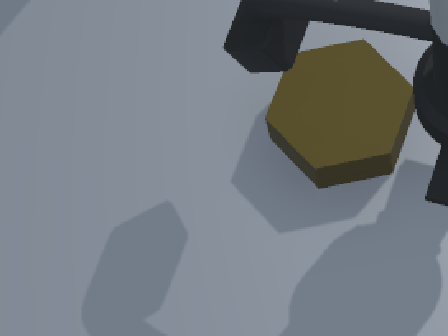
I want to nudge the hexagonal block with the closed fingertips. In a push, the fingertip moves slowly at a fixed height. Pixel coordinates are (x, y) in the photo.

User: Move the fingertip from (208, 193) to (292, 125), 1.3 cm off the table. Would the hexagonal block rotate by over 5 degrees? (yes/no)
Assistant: yes
